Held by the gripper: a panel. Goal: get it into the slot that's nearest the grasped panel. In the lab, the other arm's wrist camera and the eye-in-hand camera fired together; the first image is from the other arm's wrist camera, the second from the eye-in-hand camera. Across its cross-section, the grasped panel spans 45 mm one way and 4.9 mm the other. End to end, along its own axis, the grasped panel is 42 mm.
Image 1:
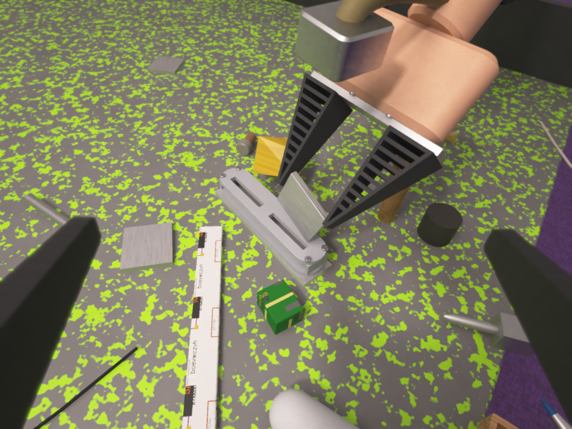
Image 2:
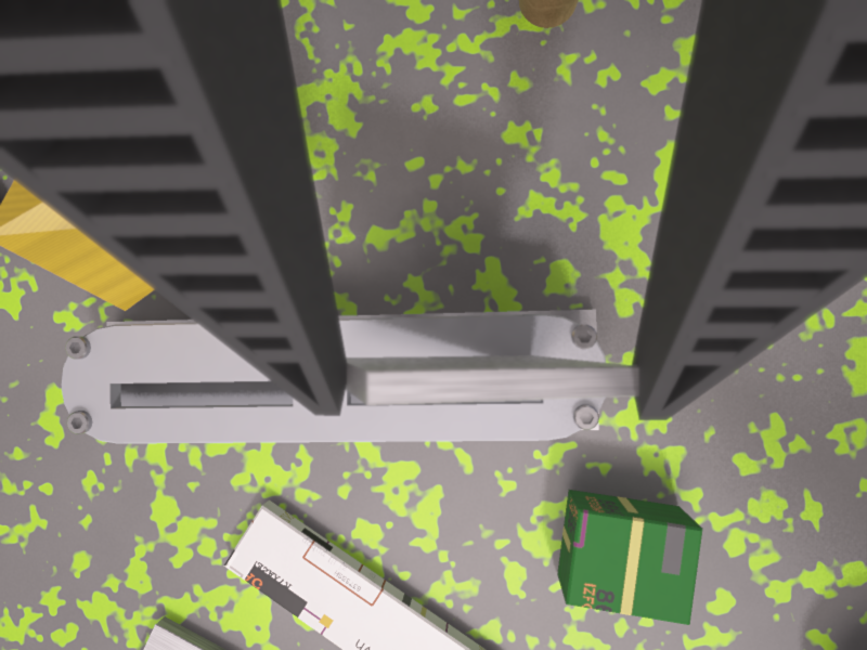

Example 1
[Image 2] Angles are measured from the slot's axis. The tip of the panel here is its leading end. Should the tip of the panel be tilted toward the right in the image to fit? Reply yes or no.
yes
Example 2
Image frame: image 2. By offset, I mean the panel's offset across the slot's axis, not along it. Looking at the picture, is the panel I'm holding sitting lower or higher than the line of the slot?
higher
